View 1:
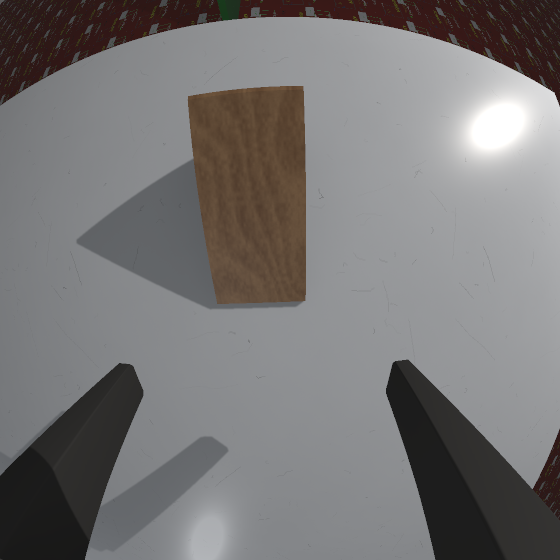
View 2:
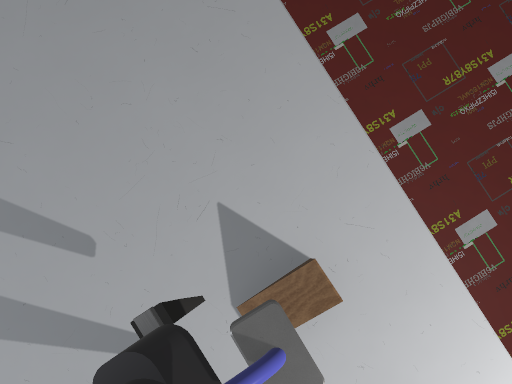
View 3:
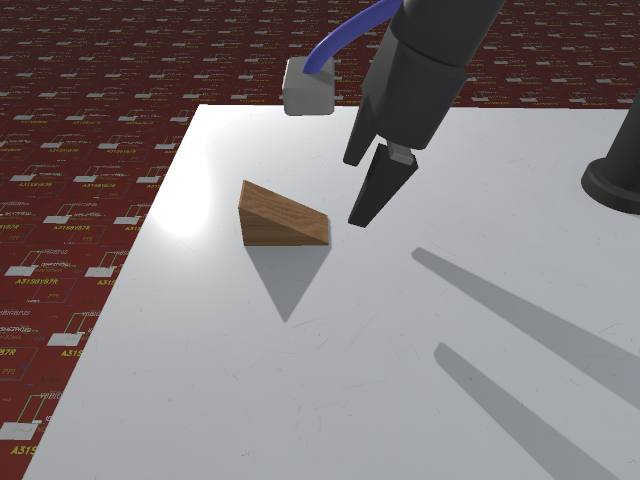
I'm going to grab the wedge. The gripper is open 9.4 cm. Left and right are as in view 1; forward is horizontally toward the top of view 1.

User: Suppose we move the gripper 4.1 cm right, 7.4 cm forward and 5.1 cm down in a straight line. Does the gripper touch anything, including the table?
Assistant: Yes
